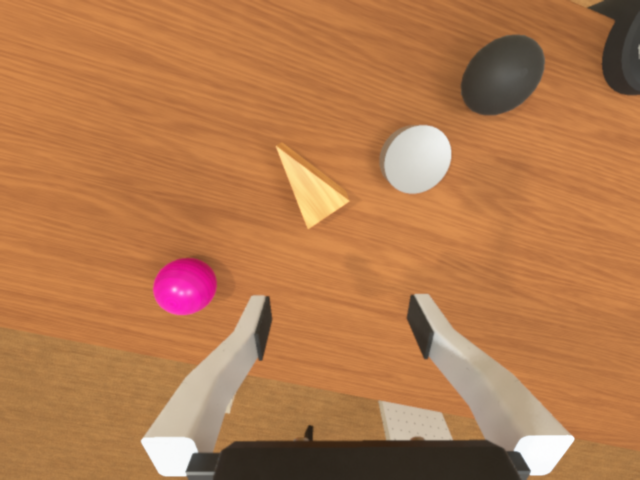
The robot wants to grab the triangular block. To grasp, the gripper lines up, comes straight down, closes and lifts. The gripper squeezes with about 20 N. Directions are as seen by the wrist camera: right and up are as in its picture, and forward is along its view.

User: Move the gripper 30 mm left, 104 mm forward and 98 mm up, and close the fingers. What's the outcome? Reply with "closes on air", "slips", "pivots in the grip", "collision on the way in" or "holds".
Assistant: collision on the way in

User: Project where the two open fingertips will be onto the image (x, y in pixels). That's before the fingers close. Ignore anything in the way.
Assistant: (261, 186) and (343, 184)

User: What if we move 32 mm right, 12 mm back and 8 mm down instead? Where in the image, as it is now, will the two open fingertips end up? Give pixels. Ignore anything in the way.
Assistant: (323, 327) and (471, 326)

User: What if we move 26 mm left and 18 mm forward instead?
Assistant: (238, 300) and (361, 299)
